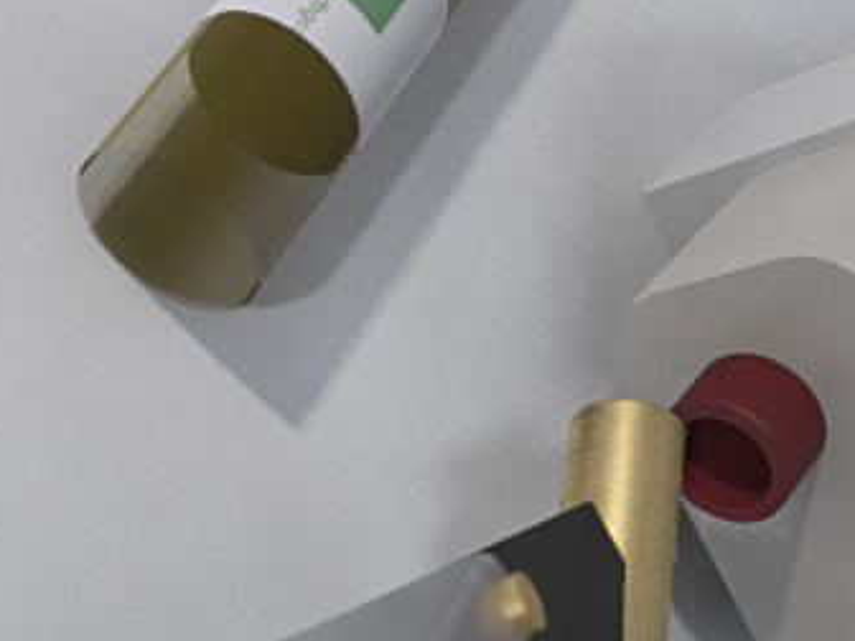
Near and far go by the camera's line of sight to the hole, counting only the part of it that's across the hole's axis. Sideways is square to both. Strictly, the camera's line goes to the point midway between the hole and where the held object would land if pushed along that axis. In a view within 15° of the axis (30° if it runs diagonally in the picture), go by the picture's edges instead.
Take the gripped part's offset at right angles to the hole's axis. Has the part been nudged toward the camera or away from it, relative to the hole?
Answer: Toward it
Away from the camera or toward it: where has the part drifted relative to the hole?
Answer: Toward it
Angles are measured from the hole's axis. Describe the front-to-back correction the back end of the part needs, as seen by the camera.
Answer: Leaning toward the camera
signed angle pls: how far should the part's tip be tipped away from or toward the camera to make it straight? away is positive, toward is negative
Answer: +14°
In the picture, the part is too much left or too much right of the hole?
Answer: Too much left
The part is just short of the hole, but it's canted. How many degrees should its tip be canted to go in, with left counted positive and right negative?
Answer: -31°
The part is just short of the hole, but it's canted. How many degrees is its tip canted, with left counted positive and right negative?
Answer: +31°
